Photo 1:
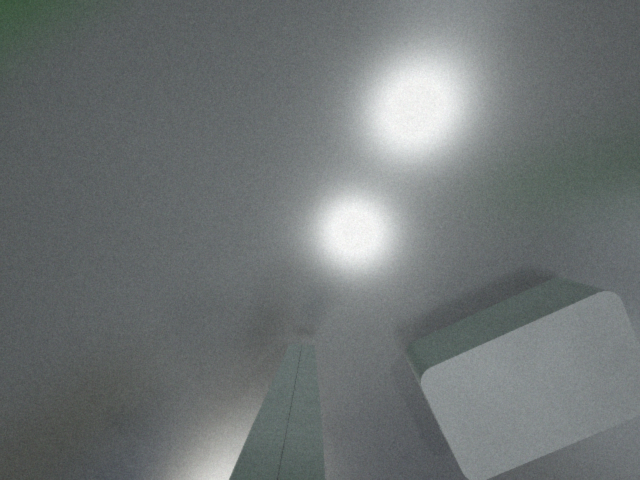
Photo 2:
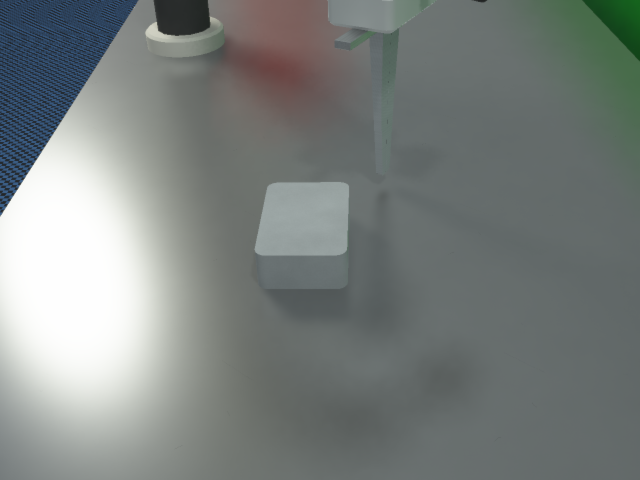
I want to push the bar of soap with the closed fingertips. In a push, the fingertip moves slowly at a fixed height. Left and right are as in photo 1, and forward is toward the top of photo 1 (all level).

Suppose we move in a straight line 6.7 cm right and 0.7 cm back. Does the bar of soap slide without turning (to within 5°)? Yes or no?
Yes
